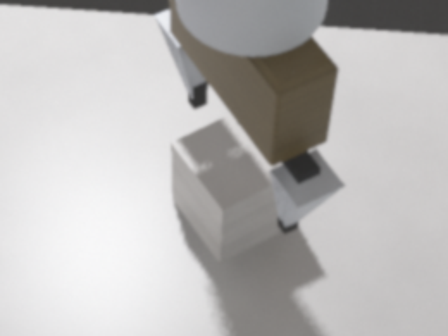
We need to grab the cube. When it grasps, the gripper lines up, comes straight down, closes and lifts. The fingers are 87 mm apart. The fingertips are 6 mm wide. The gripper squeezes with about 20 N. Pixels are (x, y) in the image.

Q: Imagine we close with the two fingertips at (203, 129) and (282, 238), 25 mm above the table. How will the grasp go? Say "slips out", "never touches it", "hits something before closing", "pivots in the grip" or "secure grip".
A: secure grip
